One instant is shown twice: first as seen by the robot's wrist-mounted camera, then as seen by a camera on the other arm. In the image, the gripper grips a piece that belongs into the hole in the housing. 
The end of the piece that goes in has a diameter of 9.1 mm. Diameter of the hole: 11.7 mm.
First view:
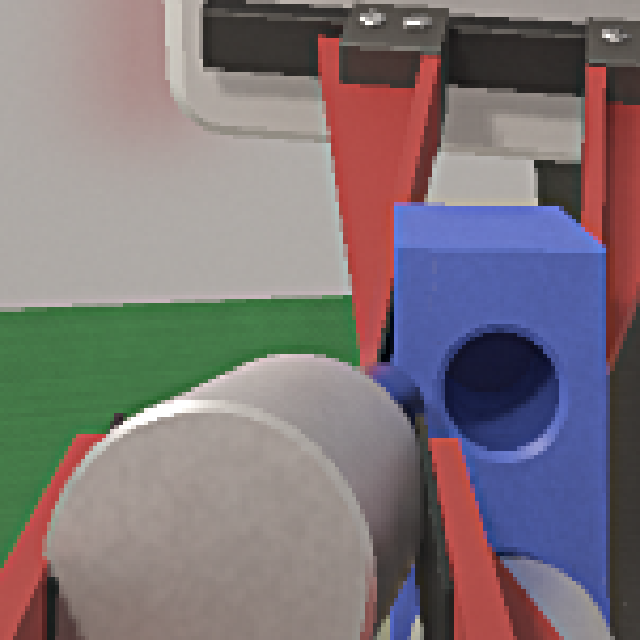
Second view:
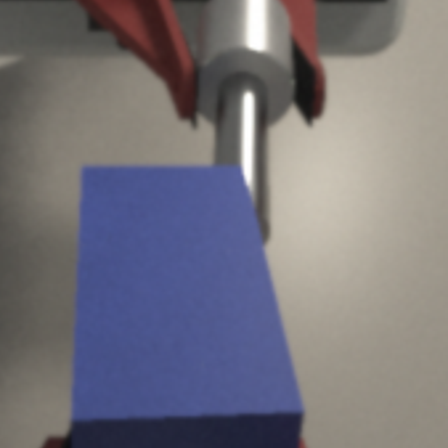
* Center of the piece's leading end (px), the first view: (378, 412)
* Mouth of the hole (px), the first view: (502, 392)
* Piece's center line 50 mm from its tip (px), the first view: (262, 525)
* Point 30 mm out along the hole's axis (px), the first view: (528, 476)
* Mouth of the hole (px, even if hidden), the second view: (158, 251)
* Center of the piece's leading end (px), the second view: (239, 231)
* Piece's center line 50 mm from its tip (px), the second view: (243, 61)
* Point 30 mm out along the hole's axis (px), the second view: (149, 142)
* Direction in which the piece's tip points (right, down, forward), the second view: [-0.03, 0.54, -0.84]
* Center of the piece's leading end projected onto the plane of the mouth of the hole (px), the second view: (244, 255)
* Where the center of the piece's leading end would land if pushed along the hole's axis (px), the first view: (378, 399)

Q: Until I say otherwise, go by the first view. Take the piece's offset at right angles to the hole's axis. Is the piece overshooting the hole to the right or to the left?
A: left

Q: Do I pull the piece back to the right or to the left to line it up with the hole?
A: right

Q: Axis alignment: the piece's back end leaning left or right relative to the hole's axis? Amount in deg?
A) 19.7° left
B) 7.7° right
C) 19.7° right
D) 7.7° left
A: D

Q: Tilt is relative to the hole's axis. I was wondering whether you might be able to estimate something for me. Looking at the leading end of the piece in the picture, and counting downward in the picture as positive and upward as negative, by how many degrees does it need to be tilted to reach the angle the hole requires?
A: -4.9°

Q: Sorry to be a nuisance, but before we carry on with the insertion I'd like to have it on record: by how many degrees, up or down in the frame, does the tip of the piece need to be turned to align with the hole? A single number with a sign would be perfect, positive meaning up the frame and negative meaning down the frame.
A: +4.9°

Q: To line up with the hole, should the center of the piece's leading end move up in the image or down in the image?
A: Up

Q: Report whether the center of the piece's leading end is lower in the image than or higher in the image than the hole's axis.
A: Lower

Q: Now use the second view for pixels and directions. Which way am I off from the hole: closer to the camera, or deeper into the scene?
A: Deeper into the scene.
